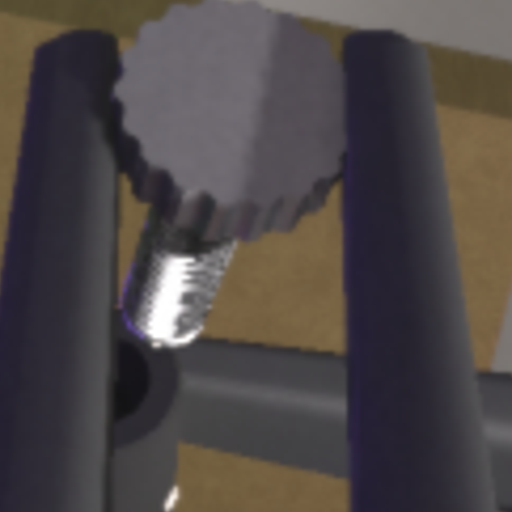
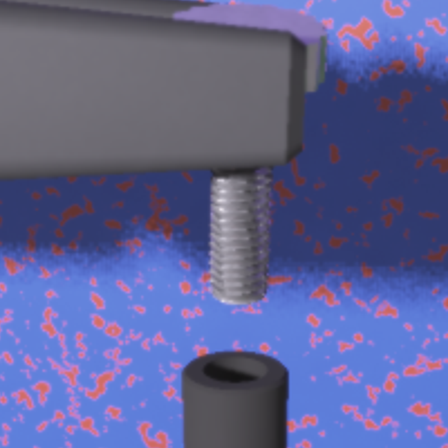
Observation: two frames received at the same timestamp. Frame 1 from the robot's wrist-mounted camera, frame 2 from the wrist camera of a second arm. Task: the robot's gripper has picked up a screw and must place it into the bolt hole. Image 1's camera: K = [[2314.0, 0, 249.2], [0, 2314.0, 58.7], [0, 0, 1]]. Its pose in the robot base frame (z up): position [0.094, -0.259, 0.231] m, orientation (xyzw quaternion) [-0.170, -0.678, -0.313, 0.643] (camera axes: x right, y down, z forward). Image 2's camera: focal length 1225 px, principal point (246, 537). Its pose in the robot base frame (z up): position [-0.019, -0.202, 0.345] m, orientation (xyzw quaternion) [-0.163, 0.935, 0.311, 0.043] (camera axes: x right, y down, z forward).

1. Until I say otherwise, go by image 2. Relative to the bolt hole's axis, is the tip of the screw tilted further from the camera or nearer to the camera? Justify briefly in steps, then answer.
If it were straight, the screw would be seen about 70° from end-on
It's seen about 62° from end-on
Its rear end leans 70 - 62 = 8° nearer to the camera, so its tip points further from the camera
Final answer: further
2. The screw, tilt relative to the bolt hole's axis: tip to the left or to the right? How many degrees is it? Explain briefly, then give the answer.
Tip at (238, 292)
10 mm back along its center line: (241, 197)
If it were straight, that would be at (238, 192)
The difference has a component of 2.6 px to the right
At about 10.4 px/mm, that's 2.6 / 10.4 = 0.2 mm
Its rear end leans asin(0.2 / 10) = 1° that way, so its tip points to the left
Final answer: left, 1°
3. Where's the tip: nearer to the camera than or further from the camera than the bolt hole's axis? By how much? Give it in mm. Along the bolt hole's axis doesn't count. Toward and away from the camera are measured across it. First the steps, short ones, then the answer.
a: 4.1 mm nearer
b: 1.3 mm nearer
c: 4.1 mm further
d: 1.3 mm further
Image 2: tip at (238, 292), bolt hole at (235, 369)
Image 1: tip at (163, 308), bolt hole at (100, 378)
Let g be the gap along the axis, d the offset away from image 2's camera, and s the offset to the right in image 2
s ≈ 0.4 mm
In image 2 it looks 7.7 mm out along the axis: 0.92 g + 0.39 d = 7.7
In image 1 it looks 4.1 mm across the axis (right is positive): -1.0 d = 4.1
Solving: g = 10.1 mm, d = -4.1 mm
Final answer: a
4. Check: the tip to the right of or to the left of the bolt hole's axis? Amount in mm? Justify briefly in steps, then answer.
Tip at (238, 292), bolt hole at (235, 369)
Gap along the axis ≈ 10.2 mm
Pushed straight in, it lands at (238, 385)
Its miss has a component of 3.4 px to the right
Scale that way ≈ 9.39 px/mm
Offset = 3.4 / 9.39 = 0.4 mm
Final answer: right, 0.4 mm
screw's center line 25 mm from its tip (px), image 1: (236, 105)
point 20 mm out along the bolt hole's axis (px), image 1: (100, 242)
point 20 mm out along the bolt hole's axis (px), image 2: (234, 183)
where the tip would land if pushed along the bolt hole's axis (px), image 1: (159, 373)
